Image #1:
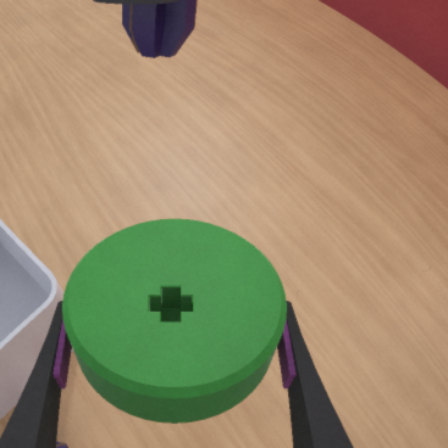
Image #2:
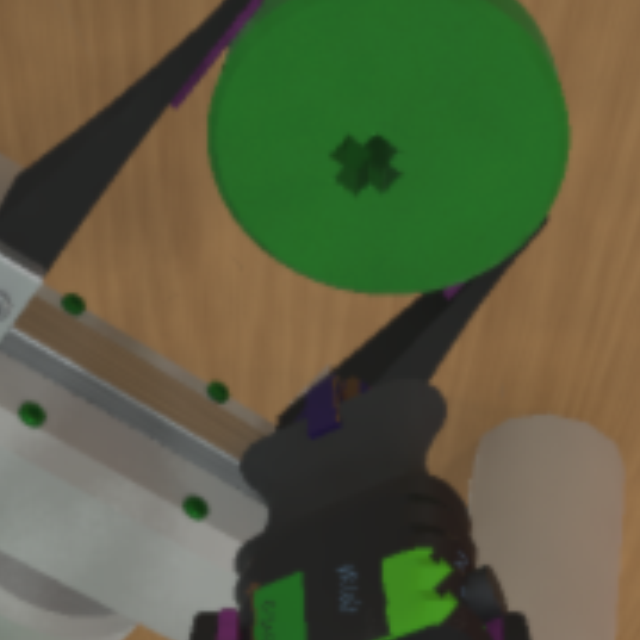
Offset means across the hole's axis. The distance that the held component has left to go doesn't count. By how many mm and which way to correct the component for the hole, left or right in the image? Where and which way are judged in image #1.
1.6 mm right
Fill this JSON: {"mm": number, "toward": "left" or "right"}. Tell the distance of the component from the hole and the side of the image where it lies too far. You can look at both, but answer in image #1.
{"mm": 1.6, "toward": "left"}
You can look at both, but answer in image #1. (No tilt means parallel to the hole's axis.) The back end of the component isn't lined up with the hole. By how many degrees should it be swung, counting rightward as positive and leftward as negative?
-4°
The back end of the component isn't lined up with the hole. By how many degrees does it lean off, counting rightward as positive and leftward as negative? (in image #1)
+4°
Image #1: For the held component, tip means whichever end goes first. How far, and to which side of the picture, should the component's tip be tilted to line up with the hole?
4° to the right
